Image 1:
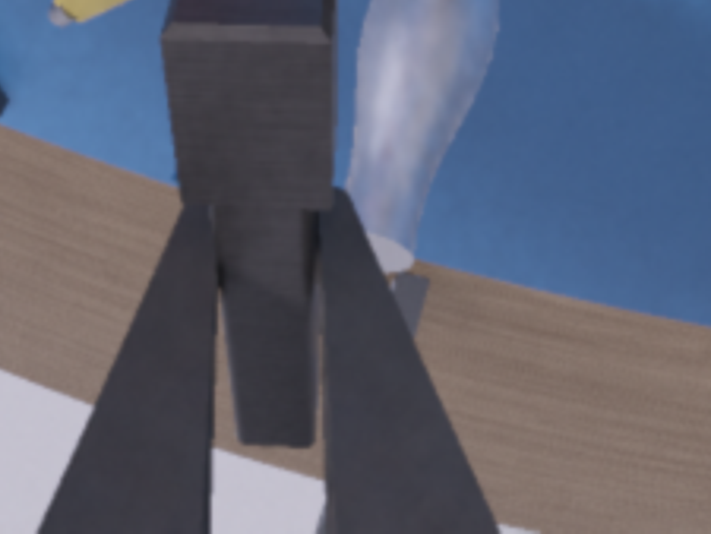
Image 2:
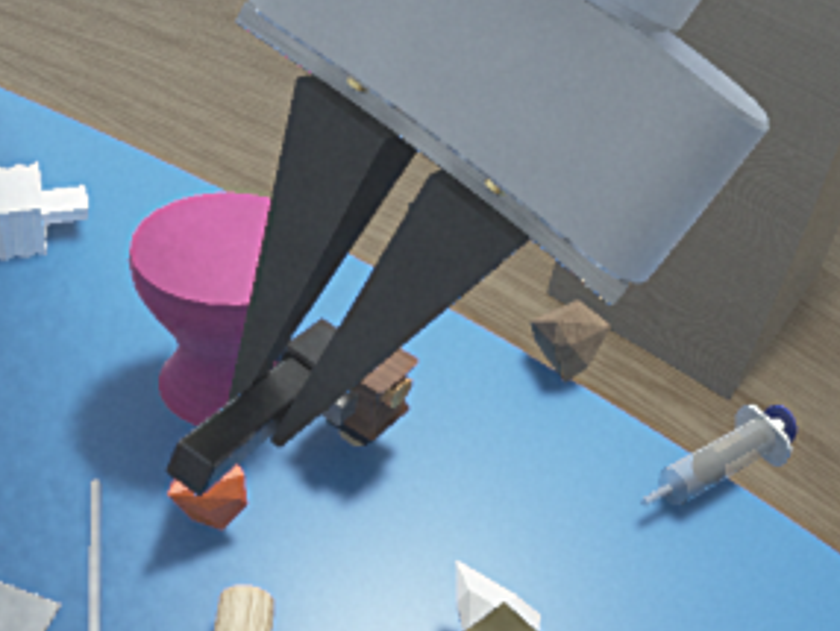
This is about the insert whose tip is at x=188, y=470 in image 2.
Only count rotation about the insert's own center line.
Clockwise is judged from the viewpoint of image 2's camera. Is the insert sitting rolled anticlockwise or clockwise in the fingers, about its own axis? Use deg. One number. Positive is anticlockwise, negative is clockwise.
5
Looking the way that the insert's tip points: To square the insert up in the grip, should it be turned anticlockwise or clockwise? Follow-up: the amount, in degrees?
Anticlockwise, 5 deg
